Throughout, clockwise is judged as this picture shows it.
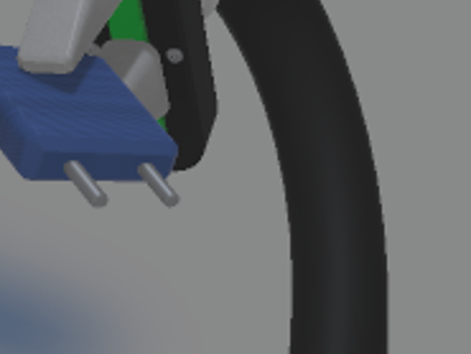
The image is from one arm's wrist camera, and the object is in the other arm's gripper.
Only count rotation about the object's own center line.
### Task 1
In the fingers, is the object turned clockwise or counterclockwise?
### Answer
clockwise
